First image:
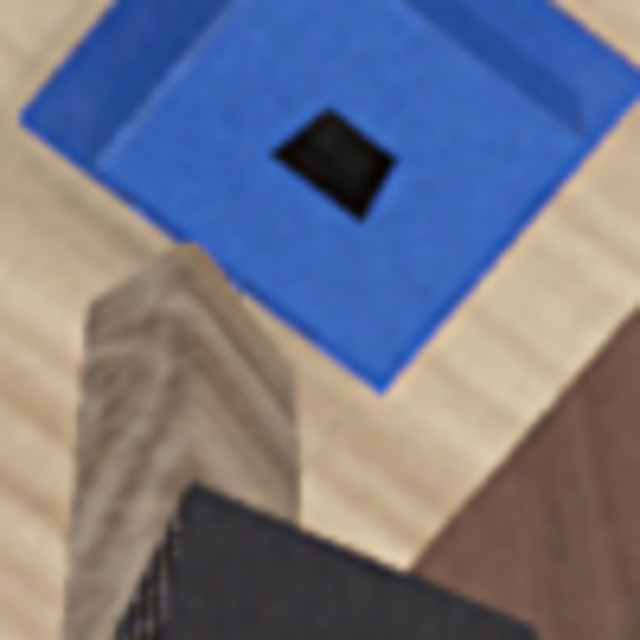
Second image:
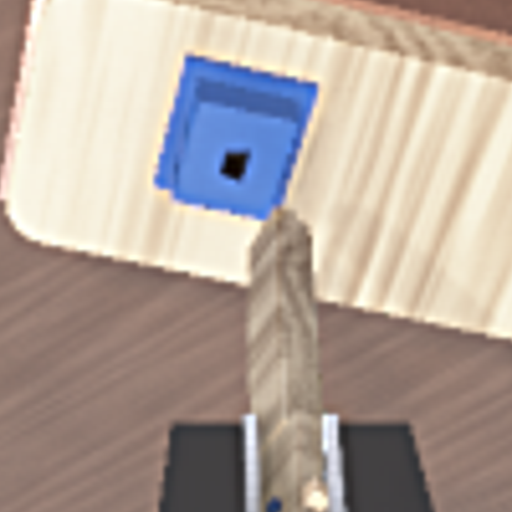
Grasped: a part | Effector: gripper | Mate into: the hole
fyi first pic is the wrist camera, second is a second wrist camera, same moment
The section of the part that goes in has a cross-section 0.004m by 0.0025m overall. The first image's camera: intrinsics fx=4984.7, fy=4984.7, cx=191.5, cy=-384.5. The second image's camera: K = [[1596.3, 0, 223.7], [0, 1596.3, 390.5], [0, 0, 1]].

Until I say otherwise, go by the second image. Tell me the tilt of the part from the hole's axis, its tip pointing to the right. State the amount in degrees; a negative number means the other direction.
0.1

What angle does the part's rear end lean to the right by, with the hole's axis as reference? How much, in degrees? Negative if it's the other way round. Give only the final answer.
-0.1

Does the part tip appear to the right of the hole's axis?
yes

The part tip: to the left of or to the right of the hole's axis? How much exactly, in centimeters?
right, 0.49 cm

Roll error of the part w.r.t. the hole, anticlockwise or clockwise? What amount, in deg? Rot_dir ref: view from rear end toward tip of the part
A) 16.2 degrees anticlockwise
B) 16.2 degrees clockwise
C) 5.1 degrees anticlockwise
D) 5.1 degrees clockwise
B

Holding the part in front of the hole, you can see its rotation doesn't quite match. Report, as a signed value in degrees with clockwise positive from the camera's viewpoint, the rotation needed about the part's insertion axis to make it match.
-16.2 degrees

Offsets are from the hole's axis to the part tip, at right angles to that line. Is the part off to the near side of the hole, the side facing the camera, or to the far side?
far

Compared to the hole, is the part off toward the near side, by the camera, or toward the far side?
Toward the far side, 3.9 mm.
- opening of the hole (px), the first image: (339, 161)
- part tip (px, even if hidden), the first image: (192, 293)
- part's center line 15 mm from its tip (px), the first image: (189, 459)
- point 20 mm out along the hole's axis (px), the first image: (356, 369)
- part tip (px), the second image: (277, 215)
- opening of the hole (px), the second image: (234, 164)
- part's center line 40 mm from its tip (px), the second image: (287, 436)
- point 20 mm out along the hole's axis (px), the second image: (235, 257)
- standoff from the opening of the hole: 0.55 cm
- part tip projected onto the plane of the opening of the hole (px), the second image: (276, 191)
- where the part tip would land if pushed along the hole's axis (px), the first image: (192, 238)
